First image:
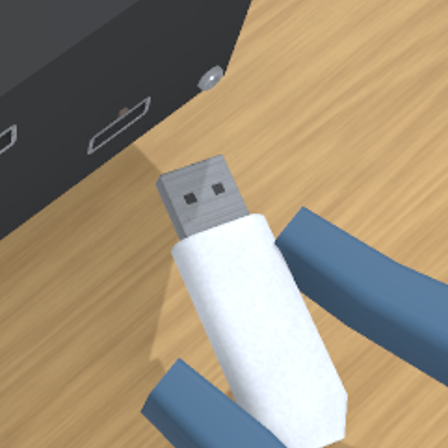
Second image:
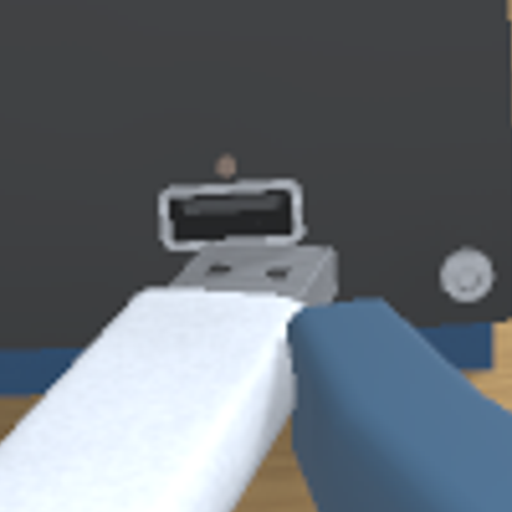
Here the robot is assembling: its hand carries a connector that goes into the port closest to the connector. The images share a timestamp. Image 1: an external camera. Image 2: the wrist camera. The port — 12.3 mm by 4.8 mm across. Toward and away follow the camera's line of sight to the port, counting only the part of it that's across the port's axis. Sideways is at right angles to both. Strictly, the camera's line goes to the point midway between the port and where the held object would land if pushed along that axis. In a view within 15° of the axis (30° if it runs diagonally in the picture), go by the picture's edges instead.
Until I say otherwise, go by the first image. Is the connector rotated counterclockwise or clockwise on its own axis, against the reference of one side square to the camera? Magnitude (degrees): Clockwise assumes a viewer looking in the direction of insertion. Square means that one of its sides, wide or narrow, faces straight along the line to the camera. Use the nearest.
19° clockwise

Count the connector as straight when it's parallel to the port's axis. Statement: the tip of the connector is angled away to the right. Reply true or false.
true

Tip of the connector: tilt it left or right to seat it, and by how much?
Left by 19°

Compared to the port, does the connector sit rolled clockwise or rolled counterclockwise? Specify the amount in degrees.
0°

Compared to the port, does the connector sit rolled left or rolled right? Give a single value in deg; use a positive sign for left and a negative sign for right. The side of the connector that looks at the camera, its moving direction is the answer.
0

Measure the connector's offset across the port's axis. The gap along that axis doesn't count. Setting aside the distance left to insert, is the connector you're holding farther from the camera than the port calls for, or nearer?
Farther

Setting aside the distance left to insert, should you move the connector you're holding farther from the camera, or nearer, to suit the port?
Nearer
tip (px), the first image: (188, 168)
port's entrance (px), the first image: (119, 125)
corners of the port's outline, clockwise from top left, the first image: (93, 138), (146, 99), (143, 112), (91, 150)
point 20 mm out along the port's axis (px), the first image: (196, 207)
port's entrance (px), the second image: (231, 216)
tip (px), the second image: (271, 266)
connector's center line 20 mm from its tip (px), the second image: (188, 379)
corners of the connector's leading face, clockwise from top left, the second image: (206, 240), (334, 246), (338, 292), (212, 284)
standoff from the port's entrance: 13.4 mm
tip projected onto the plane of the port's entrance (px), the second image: (274, 222)
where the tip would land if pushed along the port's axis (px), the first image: (136, 114)

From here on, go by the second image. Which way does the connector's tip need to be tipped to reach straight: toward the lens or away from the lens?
Away from the lens, by 10°.

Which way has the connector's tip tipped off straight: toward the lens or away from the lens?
Toward the lens, by 10°.
